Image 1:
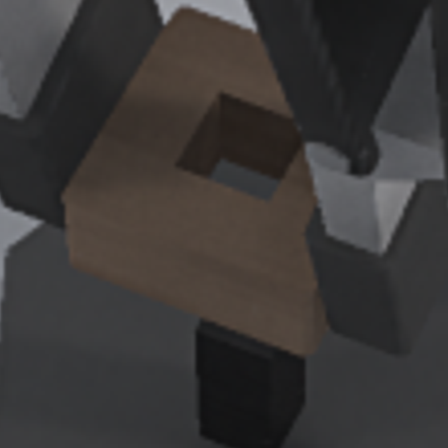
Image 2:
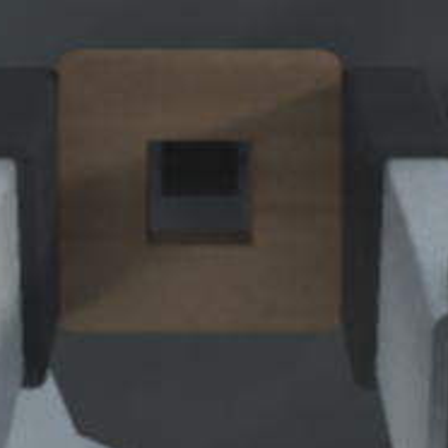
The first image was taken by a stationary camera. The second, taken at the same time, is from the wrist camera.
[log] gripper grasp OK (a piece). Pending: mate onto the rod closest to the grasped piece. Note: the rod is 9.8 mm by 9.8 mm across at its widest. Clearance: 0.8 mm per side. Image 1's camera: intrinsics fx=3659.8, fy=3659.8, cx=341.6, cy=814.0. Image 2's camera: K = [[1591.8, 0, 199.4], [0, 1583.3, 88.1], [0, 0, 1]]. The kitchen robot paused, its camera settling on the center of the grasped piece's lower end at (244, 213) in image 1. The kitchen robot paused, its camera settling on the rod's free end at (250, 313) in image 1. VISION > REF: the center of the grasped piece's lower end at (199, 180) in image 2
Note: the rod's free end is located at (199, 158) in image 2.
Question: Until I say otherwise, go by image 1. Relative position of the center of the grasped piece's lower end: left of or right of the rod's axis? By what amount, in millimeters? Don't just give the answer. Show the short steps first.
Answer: Leading end at (244, 213), rod at (250, 313)
Gap along the axis ≈ 20.2 mm
Pushed straight on, it lands at (247, 318)
Its miss has a component of 2.6 px left
Scale that way ≈ 8.49 px/mm
Offset = 2.6 / 8.49 = 0.3 mm
Answer: Left, 0.3 mm

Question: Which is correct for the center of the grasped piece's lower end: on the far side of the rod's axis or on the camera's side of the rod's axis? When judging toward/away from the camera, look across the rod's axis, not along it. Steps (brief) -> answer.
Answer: Leading end at (244, 213), rod at (250, 313)
Gap along the axis ≈ 20.2 mm
Pushed straight on, it lands at (247, 318)
Its miss has a component of 4.2 px towards the camera
Scale that way ≈ 6.98 px/mm
Offset = 4.2 / 6.98 = 0.6 mm
Answer: Camera's side
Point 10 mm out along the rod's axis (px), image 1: (248, 263)
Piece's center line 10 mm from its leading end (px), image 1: (244, 158)
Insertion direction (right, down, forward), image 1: [-0.01, 0.46, 0.89]
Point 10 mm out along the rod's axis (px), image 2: (199, 166)
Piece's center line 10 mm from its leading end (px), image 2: (200, 190)
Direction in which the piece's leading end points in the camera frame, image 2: [0.00, -0.05, 1.00]
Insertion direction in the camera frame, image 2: [0.00, -0.05, 1.00]
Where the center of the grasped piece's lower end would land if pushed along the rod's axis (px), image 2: (199, 164)
